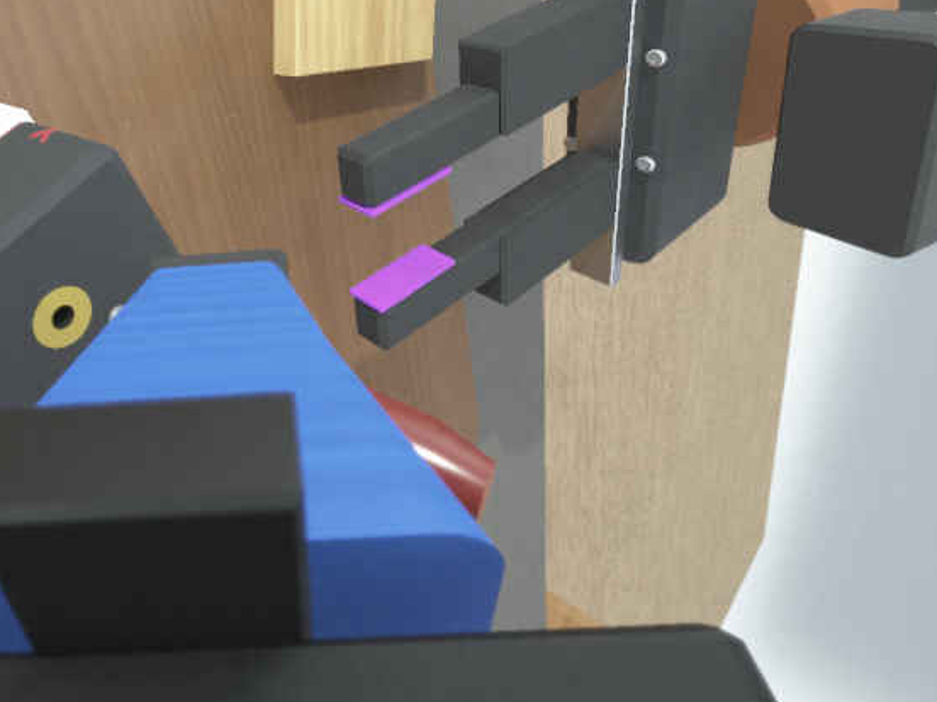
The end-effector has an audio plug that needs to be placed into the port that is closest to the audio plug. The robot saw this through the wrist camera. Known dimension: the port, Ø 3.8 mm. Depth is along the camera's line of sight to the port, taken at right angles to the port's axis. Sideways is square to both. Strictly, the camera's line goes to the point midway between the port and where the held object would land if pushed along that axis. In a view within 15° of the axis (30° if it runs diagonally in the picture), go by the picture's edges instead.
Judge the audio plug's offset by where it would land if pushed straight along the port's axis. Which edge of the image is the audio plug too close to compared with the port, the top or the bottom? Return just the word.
top
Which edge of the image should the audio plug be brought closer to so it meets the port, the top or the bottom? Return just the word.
bottom
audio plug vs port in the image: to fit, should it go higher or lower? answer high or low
low
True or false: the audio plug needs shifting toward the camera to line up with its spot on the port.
True
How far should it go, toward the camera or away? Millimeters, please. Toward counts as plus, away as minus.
+2 mm
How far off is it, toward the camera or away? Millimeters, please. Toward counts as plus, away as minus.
-2 mm
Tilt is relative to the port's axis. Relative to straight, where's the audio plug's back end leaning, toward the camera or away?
It's leaning away from the camera.
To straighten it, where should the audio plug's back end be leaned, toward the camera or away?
It should be leaned toward the camera.
